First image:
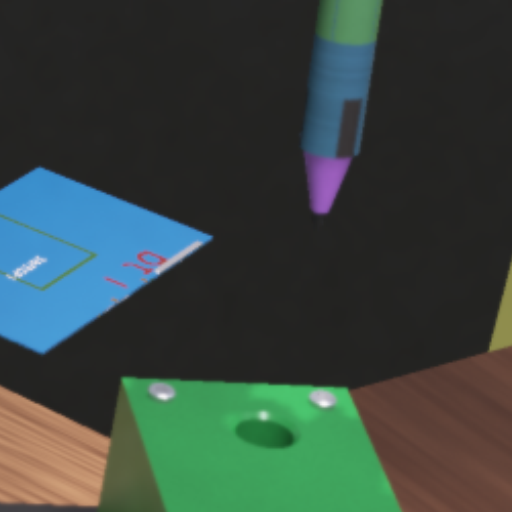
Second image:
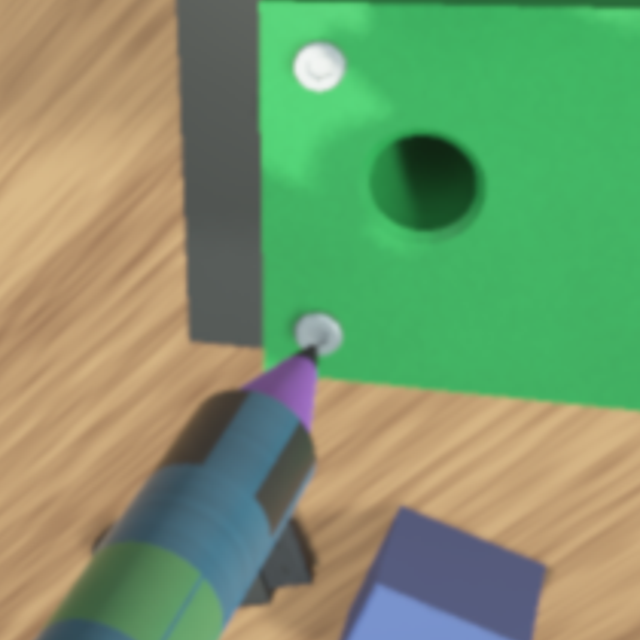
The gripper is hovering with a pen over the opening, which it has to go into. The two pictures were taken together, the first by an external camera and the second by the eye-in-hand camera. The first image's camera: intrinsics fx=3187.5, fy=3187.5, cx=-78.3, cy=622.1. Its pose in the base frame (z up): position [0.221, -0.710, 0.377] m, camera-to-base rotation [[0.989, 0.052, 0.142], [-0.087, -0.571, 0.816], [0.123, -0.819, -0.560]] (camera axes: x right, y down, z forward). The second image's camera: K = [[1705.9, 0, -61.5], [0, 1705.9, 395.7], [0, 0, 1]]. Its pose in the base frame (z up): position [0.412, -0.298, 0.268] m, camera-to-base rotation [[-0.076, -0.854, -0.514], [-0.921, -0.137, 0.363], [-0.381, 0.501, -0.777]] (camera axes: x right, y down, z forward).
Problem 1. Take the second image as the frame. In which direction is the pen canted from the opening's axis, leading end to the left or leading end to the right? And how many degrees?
5 degrees right

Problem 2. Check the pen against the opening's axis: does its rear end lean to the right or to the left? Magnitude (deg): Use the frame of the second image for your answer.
5 degrees left

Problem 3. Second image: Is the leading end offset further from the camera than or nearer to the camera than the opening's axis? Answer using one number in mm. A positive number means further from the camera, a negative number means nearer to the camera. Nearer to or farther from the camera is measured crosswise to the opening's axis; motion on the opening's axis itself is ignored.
-1

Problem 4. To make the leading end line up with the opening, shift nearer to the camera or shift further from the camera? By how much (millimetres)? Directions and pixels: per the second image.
1 mm further

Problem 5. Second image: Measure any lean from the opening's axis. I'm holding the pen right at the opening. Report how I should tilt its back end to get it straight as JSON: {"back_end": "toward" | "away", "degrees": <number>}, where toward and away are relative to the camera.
{"back_end": "toward", "degrees": 4}
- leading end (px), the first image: x=316, y=230
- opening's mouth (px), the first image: x=265, y=429
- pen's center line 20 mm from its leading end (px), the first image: x=335, y=107
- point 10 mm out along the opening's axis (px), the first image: x=277, y=376
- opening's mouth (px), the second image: x=420, y=187
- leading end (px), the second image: x=312, y=349
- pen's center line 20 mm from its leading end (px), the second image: x=217, y=498
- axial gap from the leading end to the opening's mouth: 35 mm
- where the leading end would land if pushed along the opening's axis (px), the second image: x=394, y=164
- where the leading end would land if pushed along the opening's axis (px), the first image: x=275, y=422
